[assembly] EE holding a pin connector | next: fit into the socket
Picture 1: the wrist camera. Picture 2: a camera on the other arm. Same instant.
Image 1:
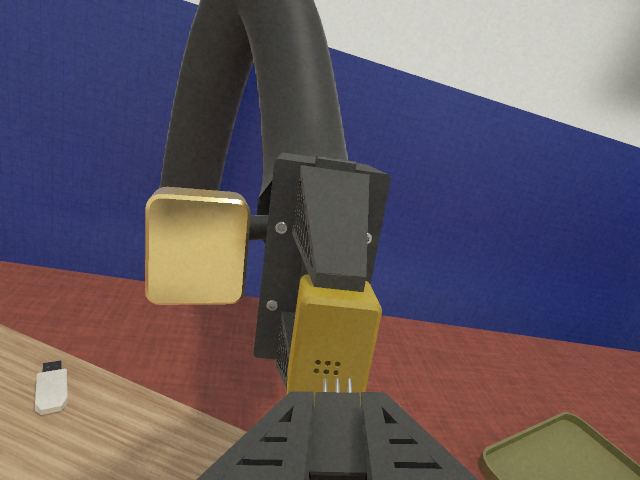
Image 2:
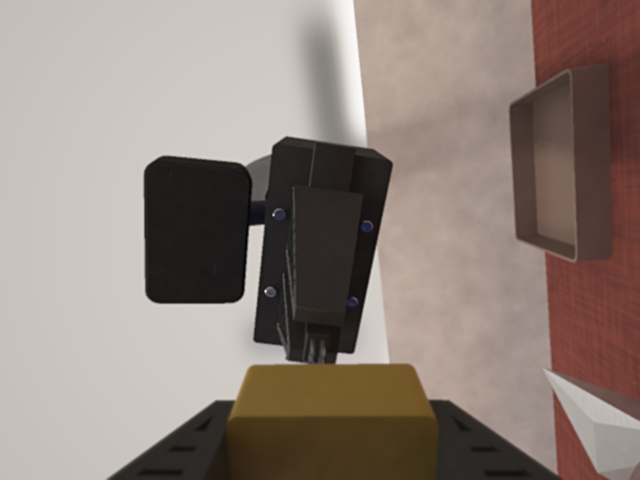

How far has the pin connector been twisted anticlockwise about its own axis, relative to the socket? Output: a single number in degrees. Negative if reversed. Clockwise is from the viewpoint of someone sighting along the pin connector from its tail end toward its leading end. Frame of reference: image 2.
9
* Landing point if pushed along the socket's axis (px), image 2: (314,401)
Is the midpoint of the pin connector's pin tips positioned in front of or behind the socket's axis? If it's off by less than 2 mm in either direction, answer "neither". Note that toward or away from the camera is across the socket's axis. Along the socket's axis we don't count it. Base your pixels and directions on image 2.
neither
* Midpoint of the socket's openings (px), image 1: (327,368)
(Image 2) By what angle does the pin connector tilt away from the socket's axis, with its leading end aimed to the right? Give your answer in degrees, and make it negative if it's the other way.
1
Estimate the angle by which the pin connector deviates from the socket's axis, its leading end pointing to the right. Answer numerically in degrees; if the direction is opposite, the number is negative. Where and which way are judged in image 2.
1
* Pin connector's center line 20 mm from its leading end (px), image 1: (337,462)
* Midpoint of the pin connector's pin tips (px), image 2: (316,364)
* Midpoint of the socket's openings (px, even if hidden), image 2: (340,399)
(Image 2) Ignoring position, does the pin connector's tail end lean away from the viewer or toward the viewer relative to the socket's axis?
Toward
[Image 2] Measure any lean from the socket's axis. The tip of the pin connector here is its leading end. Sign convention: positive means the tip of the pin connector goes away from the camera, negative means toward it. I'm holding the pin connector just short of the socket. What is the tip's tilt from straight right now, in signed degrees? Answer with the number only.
6
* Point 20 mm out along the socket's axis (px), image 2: (337,349)
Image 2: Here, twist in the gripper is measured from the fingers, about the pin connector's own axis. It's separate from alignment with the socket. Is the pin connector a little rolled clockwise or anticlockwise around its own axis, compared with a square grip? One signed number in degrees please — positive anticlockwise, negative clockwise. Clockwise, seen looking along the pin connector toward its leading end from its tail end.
0
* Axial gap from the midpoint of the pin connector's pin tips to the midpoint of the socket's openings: 13.6 mm
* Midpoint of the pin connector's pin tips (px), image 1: (337,385)
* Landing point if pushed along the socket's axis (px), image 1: (331,350)
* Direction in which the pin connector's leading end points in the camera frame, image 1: [0.04, -0.25, 0.97]
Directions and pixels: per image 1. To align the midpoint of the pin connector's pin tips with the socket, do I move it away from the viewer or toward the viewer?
Away
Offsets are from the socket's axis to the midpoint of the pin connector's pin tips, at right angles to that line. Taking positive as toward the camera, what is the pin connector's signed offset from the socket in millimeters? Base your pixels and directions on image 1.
+5.0 mm
